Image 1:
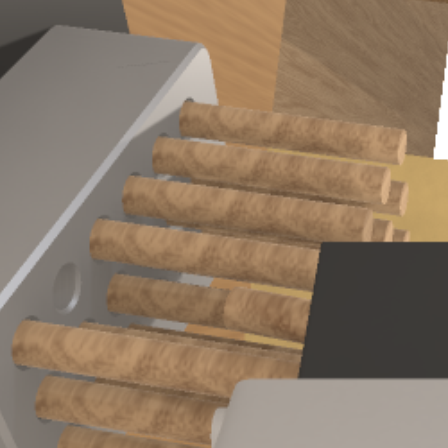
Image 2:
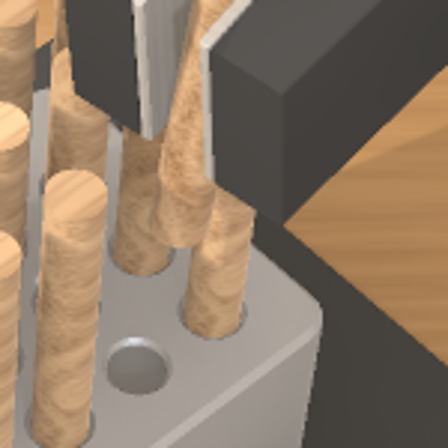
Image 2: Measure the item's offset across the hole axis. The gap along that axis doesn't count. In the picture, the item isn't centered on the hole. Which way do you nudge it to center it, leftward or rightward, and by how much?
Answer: Leftward, 2.4 mm
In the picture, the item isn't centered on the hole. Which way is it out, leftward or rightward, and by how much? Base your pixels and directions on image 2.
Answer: Rightward, 2.4 mm
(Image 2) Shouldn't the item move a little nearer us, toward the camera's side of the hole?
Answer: No
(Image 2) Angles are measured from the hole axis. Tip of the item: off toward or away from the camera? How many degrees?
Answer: Toward, 2.0°
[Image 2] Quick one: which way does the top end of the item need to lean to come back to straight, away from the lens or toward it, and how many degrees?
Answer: Toward the lens, 2.0°
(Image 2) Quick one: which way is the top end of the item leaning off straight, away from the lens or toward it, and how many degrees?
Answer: Away from the lens, 2.0°
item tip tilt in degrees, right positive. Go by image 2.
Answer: -3.8
